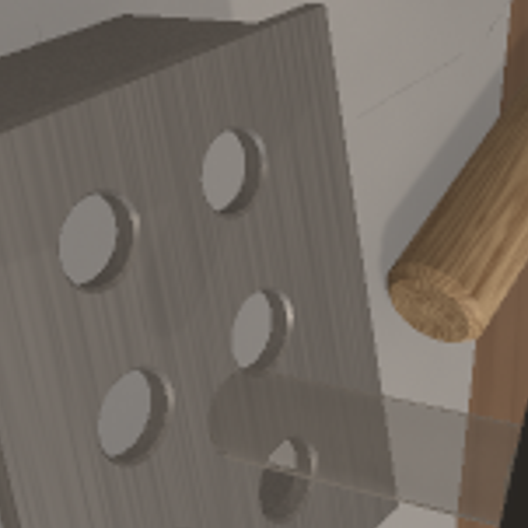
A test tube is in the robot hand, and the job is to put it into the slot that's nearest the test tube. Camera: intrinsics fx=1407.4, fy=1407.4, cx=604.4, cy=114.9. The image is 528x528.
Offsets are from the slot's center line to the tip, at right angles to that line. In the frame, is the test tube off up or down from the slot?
up
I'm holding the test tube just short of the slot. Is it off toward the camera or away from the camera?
It's off toward the camera.
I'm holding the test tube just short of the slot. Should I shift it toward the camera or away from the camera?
I should shift it away from the camera.
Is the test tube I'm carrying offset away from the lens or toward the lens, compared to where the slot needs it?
It's offset toward the lens.
